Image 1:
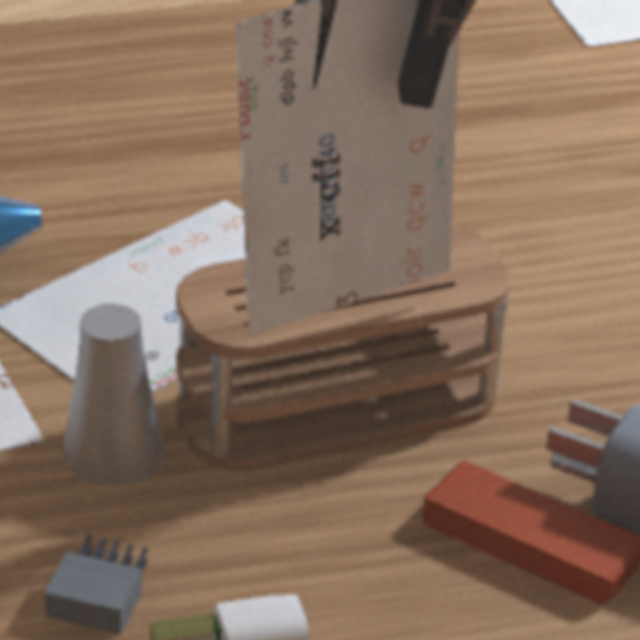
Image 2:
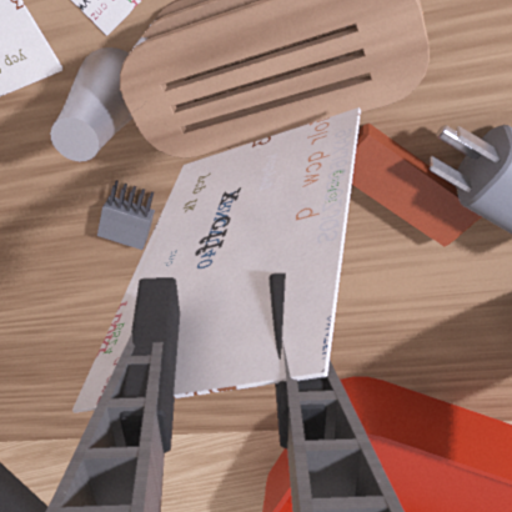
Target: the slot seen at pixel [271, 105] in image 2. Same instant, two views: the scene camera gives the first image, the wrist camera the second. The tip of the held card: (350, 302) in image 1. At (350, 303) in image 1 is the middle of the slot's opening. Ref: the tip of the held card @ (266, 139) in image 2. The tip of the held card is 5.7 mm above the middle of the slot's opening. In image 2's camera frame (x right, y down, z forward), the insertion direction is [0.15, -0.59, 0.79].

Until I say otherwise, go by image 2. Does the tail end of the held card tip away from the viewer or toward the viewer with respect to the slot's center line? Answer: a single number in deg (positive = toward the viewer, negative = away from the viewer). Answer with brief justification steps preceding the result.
If it were straight, the held card would be seen about 29° from end-on
It's seen about 34° from end-on
Its tail end leans 34 - 29 = 5° away from the viewer, so its tip points toward the viewer
Answer: -5
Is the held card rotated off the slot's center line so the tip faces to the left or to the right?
right
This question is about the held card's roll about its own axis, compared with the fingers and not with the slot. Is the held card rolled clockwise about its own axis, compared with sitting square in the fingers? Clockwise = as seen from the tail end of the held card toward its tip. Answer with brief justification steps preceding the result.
Across its tip, its midline runs from (188, 164) to (354, 110)
Square in the fingers, that would run from (177, 131) to (360, 146)
So it's rolled about 25° anticlockwise
Answer: no
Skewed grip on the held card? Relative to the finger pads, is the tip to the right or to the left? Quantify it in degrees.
right, 13°
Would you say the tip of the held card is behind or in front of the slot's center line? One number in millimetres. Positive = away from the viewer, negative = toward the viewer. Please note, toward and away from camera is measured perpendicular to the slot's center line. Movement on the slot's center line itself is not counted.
7.5
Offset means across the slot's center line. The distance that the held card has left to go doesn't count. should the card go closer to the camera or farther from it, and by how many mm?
closer to the camera, 7.5 mm
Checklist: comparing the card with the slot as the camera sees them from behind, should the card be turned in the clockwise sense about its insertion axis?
Yes
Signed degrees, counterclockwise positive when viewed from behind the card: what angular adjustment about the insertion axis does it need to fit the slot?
-5
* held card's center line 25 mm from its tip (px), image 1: (350, 219)
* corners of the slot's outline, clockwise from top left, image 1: (243, 321), (452, 281), (455, 286), (246, 326)
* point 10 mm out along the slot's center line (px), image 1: (353, 269)
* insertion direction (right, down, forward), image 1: [-0.04, 0.73, 0.69]
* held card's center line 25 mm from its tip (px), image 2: (249, 193)
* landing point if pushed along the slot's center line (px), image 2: (269, 129)
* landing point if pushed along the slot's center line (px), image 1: (349, 321)
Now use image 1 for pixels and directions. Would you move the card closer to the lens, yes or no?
No
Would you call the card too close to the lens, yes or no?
Yes
